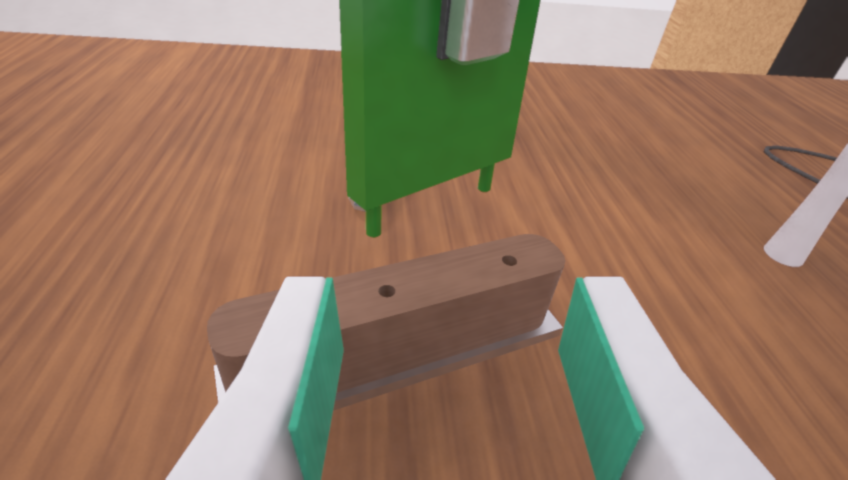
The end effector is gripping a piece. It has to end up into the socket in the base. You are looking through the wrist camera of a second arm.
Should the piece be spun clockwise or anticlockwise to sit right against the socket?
clockwise

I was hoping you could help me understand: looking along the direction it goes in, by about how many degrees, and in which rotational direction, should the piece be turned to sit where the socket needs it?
16° clockwise

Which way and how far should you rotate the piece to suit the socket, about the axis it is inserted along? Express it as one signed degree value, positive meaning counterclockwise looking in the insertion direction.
-16°

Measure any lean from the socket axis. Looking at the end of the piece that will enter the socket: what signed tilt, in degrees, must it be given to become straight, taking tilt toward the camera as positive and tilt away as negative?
-3°

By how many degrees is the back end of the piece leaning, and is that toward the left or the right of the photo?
2°, toward the left.

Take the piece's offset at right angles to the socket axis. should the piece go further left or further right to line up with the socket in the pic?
further right

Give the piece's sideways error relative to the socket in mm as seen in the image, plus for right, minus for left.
-9.2 mm

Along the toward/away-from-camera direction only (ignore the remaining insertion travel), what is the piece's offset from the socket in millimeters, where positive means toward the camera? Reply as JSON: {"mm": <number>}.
{"mm": -6.7}

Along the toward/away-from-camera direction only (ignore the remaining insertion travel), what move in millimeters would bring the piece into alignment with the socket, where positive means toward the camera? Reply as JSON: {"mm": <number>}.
{"mm": 6.7}

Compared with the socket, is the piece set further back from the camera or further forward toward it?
Further back
